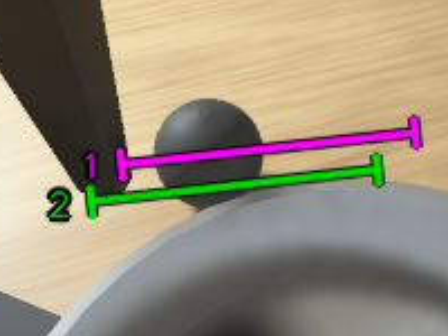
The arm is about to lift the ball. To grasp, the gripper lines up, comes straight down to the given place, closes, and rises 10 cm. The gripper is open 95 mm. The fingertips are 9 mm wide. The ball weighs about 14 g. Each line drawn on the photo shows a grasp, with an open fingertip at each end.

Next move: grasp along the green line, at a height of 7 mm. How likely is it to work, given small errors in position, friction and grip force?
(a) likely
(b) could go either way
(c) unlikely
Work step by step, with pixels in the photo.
Open fingertips: [91, 201] and [377, 169]
Way in: clear.
The fingers overlap it by 28 mm from their tips.
Width at the pads: 35 mm
Once gripped, the pads press on it about 10° from head-on.
Weight: about 14 g
Center of mass: [208, 153], 6 mm horizontally from the middle of where it's gripped
The pads can hold that.
Answer: a
